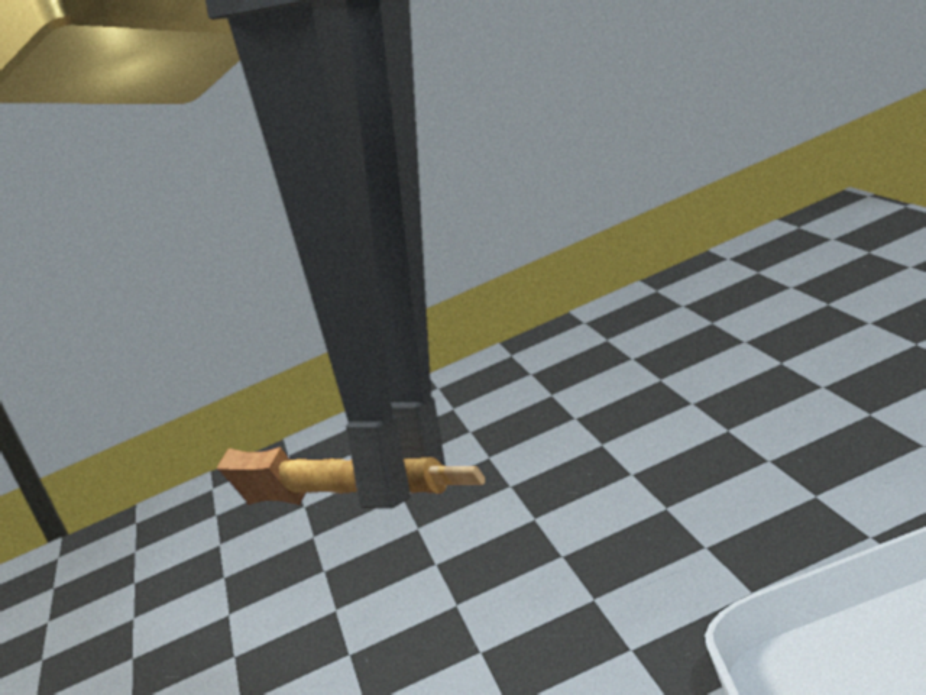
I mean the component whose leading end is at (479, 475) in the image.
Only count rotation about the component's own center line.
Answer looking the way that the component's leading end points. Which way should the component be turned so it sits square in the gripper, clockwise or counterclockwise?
counterclockwise
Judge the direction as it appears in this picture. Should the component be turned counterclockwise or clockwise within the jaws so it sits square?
clockwise
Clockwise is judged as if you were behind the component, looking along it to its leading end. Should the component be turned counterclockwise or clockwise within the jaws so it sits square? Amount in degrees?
32 degrees counterclockwise
